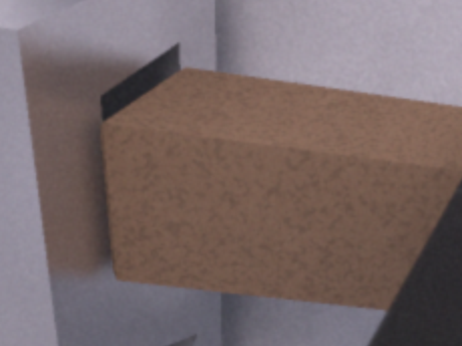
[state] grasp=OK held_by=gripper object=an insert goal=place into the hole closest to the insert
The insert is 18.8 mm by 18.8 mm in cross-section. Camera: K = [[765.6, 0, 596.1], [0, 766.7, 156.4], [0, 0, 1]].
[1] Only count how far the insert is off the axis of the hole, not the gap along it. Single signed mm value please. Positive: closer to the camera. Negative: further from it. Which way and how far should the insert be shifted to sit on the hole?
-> -0.8
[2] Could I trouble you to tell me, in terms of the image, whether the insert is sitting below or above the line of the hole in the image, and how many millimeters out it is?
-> Below, 2.8 mm
